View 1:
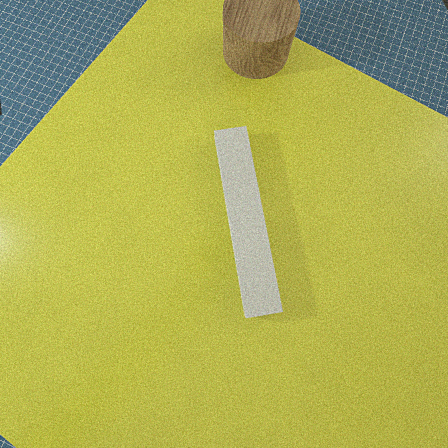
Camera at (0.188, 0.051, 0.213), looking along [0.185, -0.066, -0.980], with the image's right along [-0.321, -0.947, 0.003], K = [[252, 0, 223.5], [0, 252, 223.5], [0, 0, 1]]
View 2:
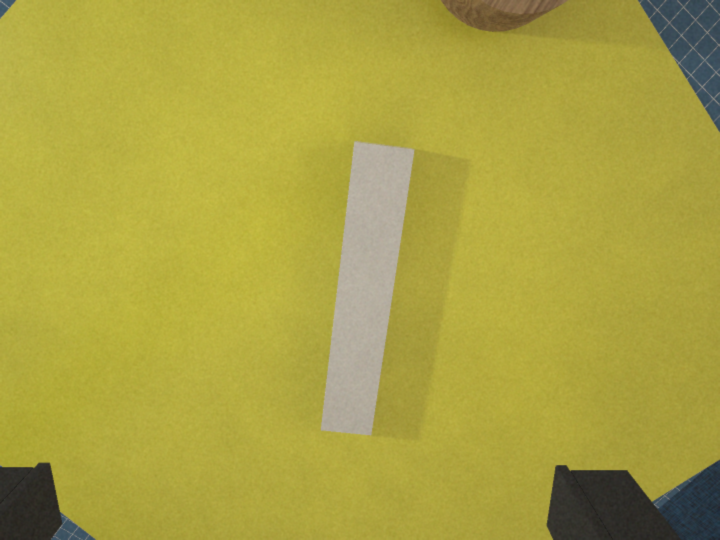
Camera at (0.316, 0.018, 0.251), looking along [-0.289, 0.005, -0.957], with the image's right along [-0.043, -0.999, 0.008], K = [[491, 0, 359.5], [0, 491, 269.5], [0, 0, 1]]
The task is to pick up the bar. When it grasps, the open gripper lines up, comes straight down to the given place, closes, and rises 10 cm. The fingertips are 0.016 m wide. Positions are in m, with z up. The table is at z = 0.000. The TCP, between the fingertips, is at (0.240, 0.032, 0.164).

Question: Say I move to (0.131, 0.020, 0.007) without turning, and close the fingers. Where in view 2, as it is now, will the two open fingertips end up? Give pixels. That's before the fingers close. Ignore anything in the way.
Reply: (276, 452) and (456, 453)

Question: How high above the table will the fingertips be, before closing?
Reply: 0.007 m

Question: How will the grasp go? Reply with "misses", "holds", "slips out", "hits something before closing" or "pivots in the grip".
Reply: misses
